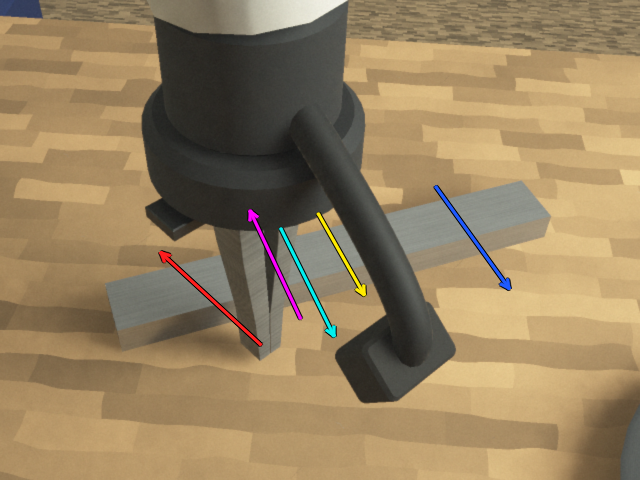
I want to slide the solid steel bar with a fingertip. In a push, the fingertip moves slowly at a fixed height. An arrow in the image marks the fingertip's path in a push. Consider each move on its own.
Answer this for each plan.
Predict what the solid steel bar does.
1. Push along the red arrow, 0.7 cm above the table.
It slides, and turns clockwise by about 25° (seen from above).
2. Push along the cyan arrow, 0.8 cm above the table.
It slides, and turns counterclockwise by about 30° (seen from above).
